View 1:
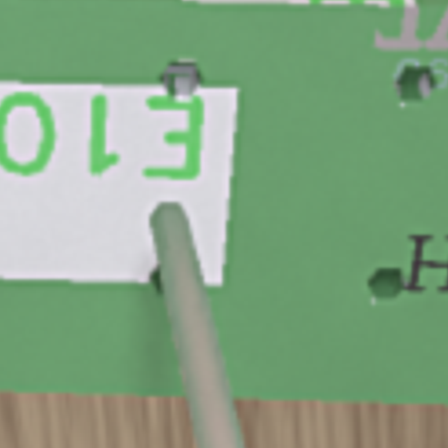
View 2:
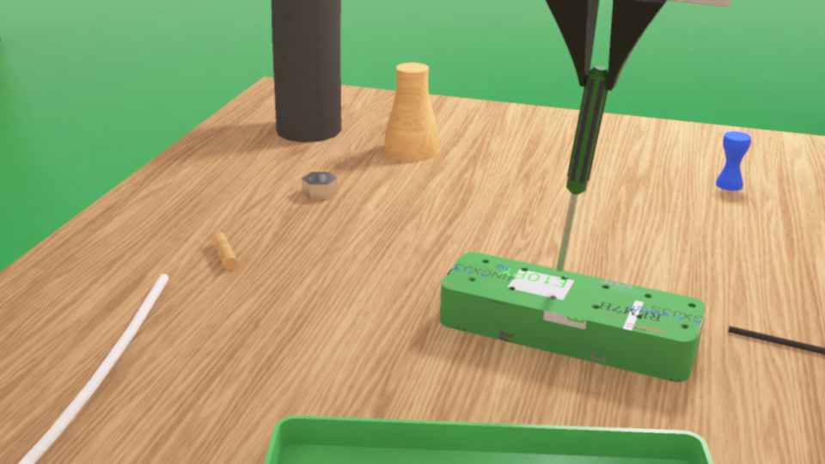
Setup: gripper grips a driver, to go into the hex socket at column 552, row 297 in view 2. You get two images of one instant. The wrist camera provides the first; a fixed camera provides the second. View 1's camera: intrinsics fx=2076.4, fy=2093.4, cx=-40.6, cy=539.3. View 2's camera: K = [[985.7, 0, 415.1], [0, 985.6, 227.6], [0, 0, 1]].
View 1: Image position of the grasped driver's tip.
(167,216)
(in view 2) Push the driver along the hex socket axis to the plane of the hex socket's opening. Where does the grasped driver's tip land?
(557,285)
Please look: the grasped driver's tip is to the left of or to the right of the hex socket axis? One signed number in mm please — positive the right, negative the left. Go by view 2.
2.5
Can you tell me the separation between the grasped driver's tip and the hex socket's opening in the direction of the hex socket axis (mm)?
11.4
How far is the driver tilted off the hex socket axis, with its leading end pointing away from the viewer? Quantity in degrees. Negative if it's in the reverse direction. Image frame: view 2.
3.3
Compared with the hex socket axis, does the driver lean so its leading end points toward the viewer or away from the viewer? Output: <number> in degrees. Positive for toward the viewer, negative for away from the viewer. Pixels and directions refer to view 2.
-3.3
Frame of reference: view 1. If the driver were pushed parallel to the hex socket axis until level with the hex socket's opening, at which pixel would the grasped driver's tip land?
(166,168)
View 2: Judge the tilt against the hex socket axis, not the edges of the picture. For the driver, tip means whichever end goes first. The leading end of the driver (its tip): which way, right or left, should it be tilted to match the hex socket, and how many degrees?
Right, 5.3°
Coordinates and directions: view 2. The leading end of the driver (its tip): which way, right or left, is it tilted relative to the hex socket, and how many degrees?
Left, 5.3°
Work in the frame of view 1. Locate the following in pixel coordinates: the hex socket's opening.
(168,279)
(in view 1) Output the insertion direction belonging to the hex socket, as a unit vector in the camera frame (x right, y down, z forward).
[0.06, -0.62, 0.79]
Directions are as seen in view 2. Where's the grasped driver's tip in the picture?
(559,270)
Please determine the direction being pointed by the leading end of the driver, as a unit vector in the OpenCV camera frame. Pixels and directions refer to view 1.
[-0.04, -0.64, 0.77]
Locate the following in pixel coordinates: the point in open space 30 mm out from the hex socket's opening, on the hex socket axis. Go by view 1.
(173,418)
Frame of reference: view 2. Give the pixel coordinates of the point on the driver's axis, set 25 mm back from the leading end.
(566,236)
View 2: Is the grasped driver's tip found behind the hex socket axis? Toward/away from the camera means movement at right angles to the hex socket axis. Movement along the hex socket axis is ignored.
Yes
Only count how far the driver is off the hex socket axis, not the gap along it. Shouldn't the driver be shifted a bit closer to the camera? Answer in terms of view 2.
Yes
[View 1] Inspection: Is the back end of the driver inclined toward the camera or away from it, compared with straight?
The back end is inclined 2.4° away from the camera.
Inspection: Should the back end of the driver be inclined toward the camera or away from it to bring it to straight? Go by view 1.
The back end should be inclined 2.4° toward the camera.
